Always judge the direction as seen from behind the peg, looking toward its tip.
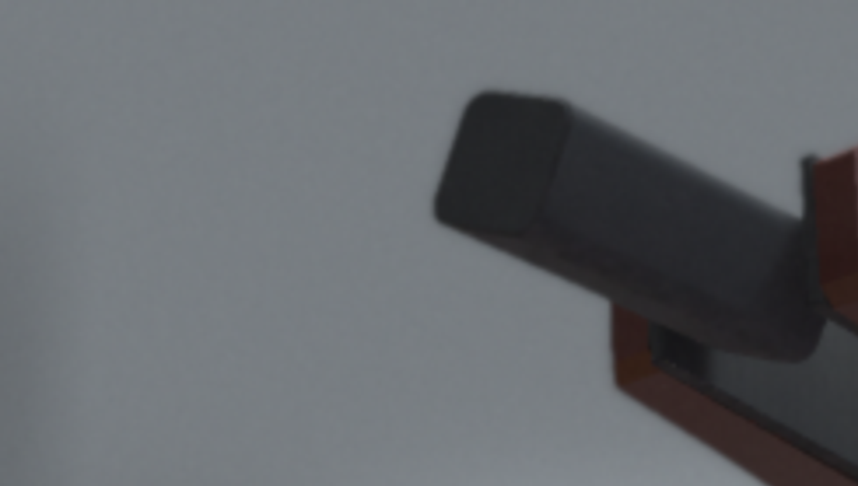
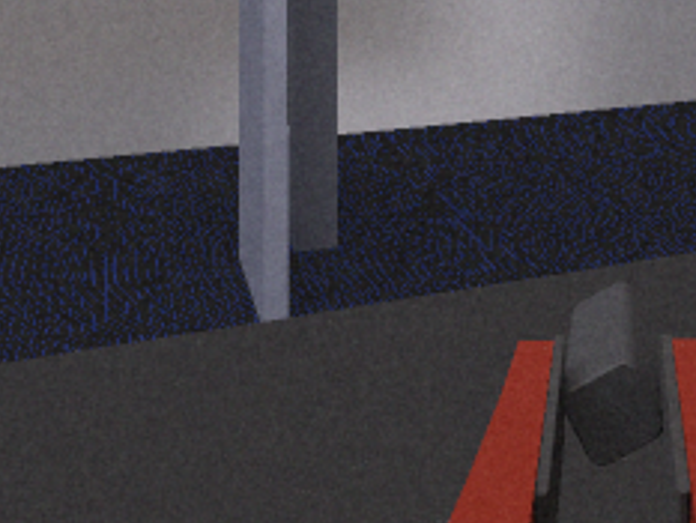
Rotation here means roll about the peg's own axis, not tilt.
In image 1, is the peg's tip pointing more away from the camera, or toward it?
toward
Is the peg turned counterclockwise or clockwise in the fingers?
counterclockwise
